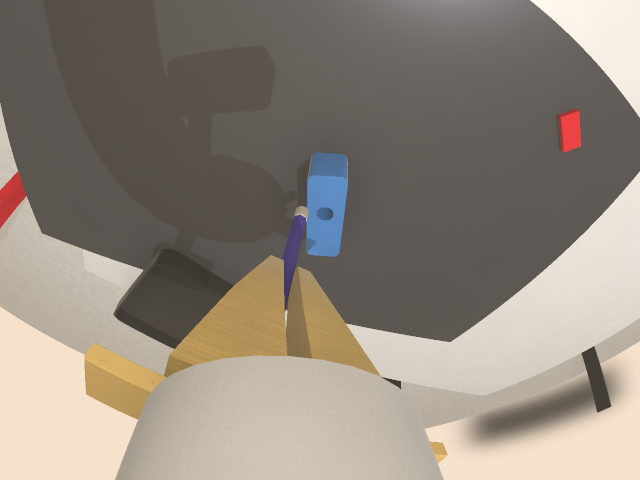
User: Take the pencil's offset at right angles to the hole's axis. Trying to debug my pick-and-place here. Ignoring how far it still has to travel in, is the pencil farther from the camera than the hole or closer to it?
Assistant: Closer

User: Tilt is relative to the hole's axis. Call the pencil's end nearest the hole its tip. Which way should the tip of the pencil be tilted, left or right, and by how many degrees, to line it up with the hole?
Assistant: Left, 3.4 degrees

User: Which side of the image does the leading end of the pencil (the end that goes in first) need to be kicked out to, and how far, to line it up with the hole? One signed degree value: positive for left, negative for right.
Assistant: 3.4°

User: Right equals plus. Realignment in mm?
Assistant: 14.9 mm

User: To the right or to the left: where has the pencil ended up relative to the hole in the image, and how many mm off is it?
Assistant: To the left, 14.9 mm

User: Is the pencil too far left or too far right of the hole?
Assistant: left

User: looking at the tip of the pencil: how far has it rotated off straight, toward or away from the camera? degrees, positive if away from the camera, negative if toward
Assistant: +3.6°
